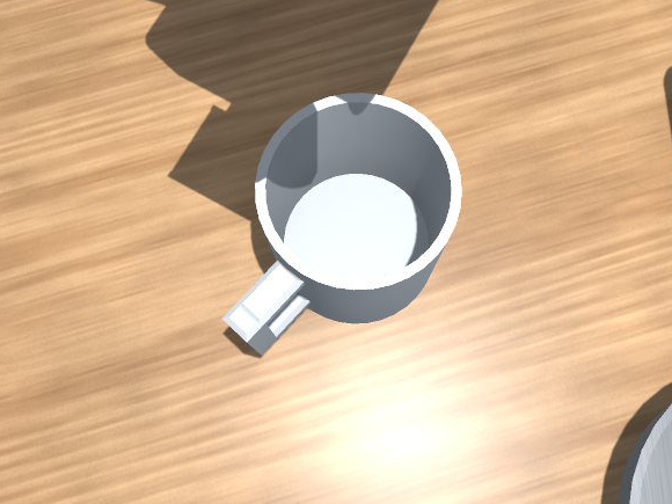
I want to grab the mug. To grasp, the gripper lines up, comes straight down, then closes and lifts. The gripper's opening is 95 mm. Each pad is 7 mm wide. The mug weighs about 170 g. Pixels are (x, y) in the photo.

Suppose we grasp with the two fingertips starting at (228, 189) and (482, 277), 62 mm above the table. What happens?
It's held firmly, and lifts cleanly.
